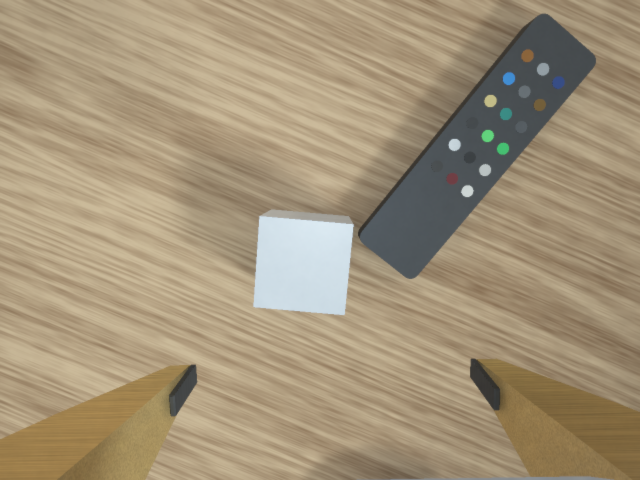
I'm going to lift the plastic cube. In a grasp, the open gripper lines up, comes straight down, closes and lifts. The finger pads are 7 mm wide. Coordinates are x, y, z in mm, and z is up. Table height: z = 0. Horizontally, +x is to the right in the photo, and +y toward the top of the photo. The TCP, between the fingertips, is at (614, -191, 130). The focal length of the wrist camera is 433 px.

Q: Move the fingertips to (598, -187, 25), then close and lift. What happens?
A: It's held firmly, and lifts cleanly.
